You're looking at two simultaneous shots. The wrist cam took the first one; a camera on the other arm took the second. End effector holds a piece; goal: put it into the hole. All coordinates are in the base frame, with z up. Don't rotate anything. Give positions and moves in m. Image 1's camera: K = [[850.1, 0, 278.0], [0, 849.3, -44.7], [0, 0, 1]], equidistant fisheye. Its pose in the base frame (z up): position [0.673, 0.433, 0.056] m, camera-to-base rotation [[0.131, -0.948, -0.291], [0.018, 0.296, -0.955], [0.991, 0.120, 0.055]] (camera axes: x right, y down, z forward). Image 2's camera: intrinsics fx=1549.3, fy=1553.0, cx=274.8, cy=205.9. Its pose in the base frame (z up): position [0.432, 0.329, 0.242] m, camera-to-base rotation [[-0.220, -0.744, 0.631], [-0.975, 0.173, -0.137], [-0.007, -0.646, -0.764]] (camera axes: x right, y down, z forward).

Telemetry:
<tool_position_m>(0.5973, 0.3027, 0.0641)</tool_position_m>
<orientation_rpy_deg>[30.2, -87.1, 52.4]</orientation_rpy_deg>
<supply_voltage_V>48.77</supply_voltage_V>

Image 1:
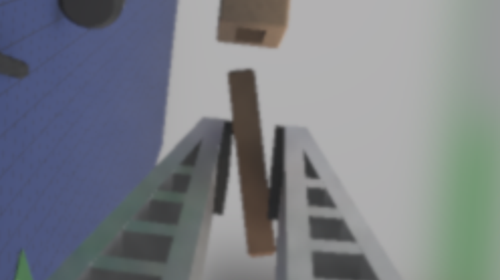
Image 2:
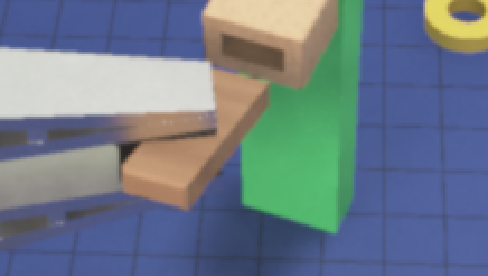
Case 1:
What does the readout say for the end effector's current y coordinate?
0.3027 m
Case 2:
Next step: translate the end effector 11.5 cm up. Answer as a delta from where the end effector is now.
(0.0000, 0.0000, 0.1150)
